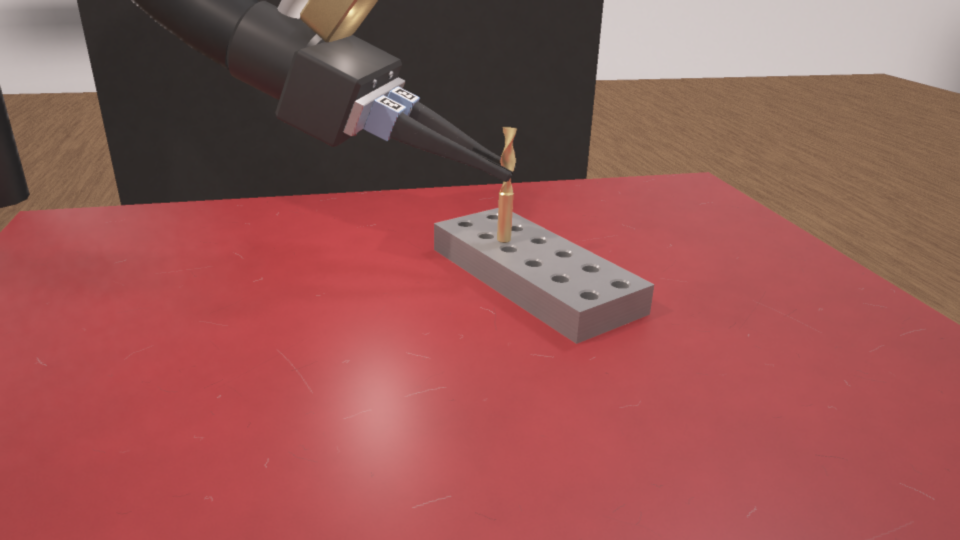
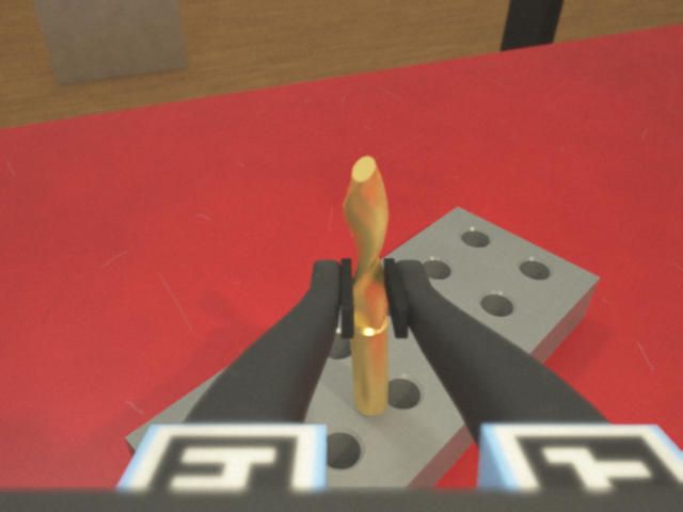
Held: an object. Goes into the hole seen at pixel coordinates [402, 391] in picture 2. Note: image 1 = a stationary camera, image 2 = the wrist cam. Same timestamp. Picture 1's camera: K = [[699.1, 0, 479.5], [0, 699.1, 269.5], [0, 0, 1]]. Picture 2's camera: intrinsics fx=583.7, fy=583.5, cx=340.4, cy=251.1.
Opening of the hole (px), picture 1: (509, 248)
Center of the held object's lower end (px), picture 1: (503, 240)
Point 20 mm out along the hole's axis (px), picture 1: (510, 220)
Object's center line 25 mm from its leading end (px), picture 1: (505, 205)
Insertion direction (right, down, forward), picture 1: [-0.03, 0.90, 0.44]
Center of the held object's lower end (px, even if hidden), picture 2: (371, 403)
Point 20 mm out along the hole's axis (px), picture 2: (409, 344)
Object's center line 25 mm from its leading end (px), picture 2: (369, 342)
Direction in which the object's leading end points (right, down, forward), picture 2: [0.05, 0.77, 0.64]
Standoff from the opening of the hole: 1.0 mm
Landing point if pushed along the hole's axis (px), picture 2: (371, 405)
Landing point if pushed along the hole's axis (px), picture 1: (503, 242)

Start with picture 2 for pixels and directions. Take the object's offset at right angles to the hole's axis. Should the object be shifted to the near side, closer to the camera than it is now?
No

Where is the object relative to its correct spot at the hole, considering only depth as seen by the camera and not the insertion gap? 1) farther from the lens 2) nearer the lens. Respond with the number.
2

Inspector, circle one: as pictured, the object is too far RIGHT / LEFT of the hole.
Left

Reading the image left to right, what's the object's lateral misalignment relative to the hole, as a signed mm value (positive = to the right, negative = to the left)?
-8.1 mm

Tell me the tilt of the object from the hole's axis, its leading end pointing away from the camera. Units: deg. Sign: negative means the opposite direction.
1

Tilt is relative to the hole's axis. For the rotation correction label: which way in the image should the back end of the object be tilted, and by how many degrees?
Right, 5°
